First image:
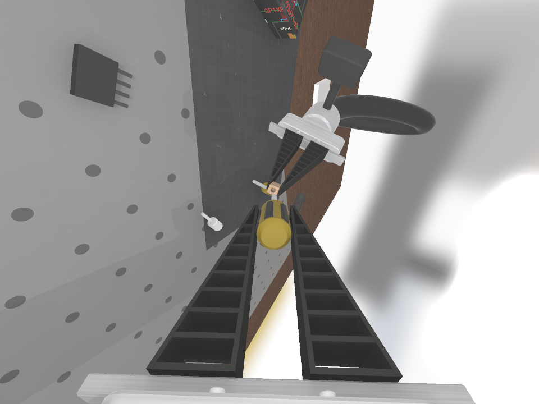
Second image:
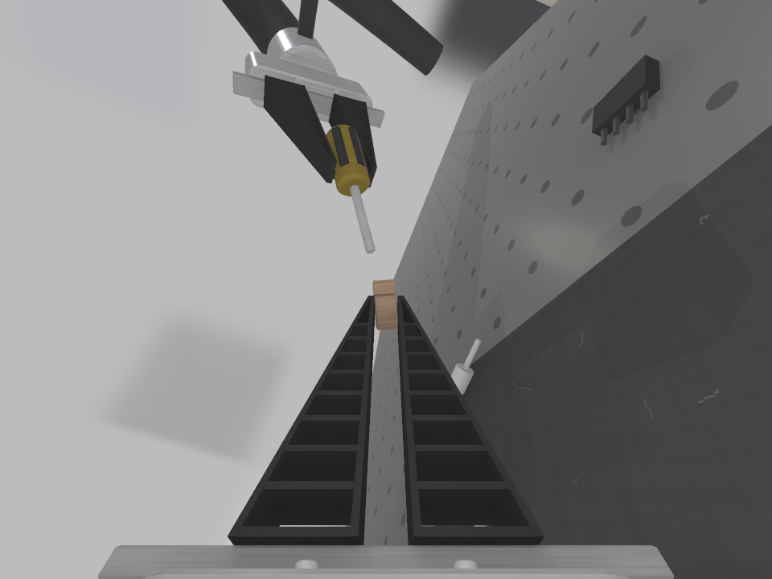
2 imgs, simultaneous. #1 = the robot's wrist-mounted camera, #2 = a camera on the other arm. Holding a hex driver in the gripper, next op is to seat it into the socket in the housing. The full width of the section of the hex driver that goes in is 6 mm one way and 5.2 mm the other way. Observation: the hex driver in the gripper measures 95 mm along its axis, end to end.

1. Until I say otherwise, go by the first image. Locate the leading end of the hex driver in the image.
(274,196)
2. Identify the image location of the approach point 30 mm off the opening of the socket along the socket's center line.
(268,195)
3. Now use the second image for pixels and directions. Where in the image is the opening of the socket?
(382,283)
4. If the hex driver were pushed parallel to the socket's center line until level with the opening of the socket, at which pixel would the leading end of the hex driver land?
(373,284)
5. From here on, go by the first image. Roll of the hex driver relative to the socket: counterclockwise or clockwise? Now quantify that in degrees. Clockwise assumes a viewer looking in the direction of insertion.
Can't tell exactly from this view: probably between 11 degrees clockwise and 29 degrees counterclockwise. I'd look again from closer, or from another side.
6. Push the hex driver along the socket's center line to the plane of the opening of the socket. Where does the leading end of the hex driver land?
(276,192)
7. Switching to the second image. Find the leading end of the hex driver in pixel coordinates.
(370,251)
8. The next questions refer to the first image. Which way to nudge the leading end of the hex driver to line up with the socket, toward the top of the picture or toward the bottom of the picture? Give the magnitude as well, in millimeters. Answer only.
up, 3 mm
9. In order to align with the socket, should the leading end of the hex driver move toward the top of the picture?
yes
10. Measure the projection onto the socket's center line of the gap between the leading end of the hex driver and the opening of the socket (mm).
21 mm
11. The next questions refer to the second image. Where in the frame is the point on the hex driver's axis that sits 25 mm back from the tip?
(361,217)
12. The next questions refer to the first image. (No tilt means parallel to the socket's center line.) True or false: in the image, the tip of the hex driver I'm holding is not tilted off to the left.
False
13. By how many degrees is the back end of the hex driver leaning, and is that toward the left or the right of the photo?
8°, toward the right.
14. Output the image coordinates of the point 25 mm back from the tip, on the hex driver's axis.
(274,203)
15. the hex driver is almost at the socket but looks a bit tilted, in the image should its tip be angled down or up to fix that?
its tip should be angled down.
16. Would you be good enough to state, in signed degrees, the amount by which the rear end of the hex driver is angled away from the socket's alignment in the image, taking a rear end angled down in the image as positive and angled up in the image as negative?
+4°
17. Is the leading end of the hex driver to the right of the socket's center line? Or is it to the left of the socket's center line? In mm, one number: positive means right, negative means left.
5
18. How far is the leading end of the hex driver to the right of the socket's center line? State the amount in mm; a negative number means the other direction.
5
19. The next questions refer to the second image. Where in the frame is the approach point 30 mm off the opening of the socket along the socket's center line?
(378,237)
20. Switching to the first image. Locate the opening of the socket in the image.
(272,190)
